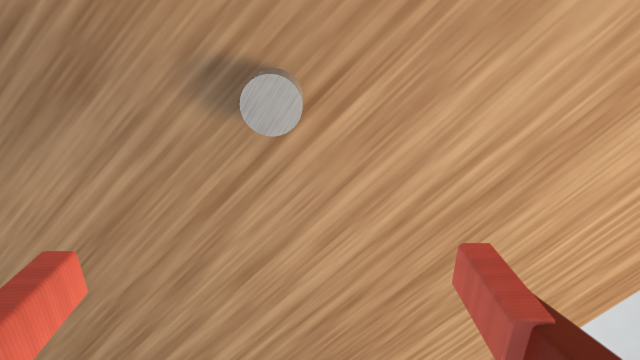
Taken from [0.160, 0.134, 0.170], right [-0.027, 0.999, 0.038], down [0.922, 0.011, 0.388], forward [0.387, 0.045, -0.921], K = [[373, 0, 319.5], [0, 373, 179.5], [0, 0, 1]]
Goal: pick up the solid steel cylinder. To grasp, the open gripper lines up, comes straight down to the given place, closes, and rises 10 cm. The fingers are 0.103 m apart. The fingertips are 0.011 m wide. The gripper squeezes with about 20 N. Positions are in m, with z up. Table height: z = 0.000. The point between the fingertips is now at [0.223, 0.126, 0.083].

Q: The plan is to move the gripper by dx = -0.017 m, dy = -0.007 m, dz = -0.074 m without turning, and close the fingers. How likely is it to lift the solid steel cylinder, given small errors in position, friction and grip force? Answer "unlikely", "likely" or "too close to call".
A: unlikely

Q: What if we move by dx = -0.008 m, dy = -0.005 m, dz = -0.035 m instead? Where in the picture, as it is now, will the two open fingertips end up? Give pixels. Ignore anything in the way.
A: [116, 192] and [407, 188]

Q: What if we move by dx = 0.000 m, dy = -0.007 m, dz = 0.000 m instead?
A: [58, 272] and [430, 265]

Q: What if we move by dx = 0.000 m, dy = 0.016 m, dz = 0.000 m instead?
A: [143, 272] and [510, 264]

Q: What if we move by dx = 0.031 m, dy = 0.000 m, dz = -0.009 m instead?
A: [119, 331] and [428, 323]
